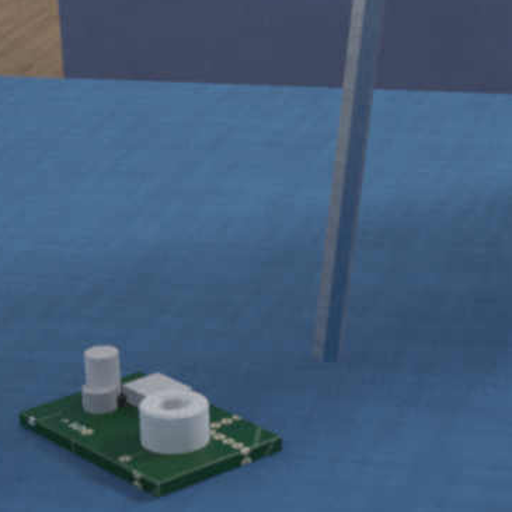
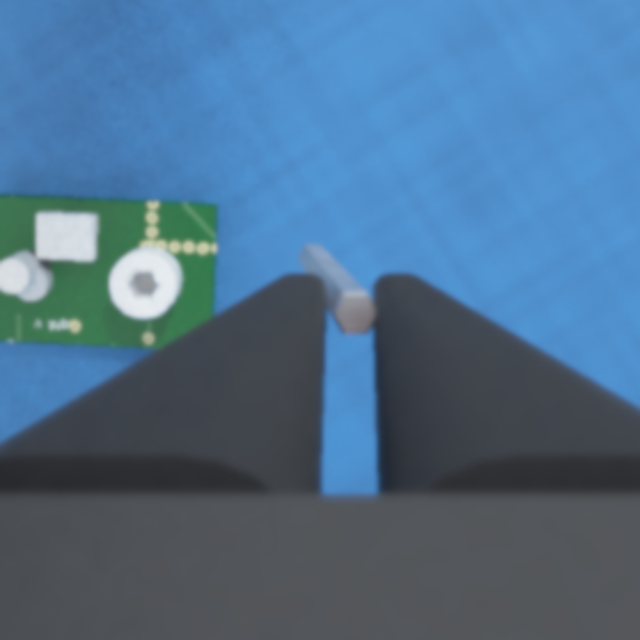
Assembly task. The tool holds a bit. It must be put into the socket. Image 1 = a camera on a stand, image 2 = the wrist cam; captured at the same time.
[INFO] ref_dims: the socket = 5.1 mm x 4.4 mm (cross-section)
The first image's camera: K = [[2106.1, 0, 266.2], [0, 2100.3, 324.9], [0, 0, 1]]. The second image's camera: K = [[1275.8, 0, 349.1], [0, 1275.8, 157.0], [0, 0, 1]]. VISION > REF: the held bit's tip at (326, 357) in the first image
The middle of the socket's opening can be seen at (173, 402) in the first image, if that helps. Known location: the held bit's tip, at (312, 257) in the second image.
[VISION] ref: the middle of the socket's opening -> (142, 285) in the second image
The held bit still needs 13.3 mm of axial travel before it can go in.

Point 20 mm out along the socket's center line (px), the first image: (166, 281)
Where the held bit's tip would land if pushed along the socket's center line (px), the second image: (316, 244)
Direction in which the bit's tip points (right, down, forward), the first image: [-0.10, 0.92, 0.39]
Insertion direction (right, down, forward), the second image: [0.02, -0.08, 1.00]
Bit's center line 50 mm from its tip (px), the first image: (366, 22)

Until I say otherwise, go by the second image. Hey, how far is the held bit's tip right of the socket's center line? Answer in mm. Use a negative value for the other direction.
27.7

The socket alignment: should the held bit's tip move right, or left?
Left

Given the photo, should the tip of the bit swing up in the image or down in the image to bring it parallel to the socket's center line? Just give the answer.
Up

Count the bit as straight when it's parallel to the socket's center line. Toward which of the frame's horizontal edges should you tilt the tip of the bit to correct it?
Toward the top edge
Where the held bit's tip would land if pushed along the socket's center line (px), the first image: (329, 440)

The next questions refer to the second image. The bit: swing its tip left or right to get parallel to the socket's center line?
Right

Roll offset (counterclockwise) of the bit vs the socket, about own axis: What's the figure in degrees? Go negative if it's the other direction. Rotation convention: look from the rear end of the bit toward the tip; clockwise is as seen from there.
2
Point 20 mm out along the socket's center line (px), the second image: (116, 310)

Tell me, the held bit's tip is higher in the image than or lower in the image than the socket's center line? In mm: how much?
Higher, 6.8 mm
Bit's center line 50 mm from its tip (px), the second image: (337, 289)

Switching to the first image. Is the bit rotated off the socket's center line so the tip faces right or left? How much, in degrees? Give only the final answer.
Left, 8 degrees

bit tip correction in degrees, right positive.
8

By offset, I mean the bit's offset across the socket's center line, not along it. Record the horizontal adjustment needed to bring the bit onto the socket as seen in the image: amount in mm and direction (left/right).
23.2 mm left

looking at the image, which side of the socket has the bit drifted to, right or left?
right
